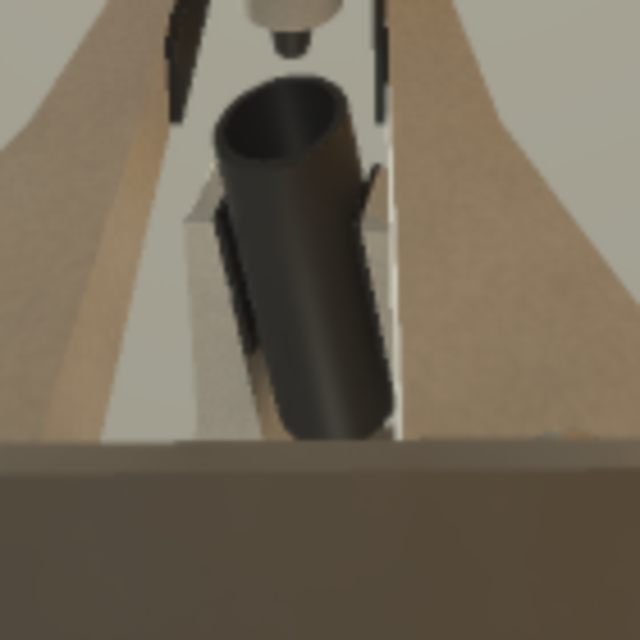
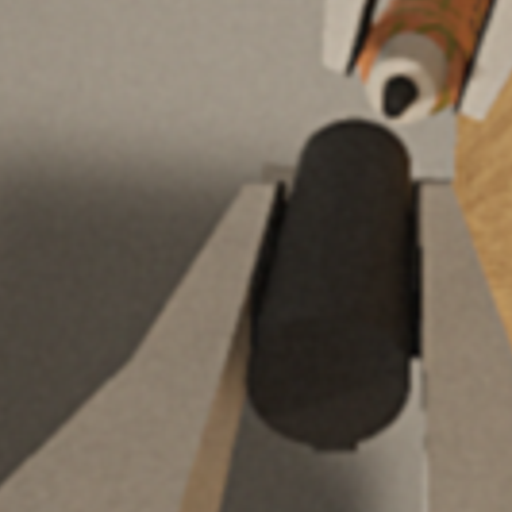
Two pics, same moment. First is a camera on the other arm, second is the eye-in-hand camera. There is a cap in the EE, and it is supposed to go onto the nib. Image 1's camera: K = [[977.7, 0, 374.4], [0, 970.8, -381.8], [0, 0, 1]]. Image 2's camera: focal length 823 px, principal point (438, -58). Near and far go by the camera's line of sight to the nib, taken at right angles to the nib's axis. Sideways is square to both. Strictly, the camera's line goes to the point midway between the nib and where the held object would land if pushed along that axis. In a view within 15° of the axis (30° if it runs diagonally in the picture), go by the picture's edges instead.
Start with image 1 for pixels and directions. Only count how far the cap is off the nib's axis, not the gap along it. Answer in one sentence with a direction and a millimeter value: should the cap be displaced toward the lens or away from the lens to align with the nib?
It should be displaced 4 mm toward the lens.
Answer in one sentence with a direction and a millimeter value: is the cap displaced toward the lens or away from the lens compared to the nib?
It is displaced 4 mm away from the lens.
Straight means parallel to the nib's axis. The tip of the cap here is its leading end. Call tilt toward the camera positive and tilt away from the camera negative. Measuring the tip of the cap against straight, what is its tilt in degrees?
-3°
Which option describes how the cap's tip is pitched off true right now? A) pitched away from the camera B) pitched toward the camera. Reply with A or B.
A
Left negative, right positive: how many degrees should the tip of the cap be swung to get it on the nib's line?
11°
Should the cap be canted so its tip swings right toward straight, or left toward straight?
Right
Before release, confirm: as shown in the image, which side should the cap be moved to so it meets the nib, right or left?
Right
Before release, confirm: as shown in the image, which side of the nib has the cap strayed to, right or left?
Left
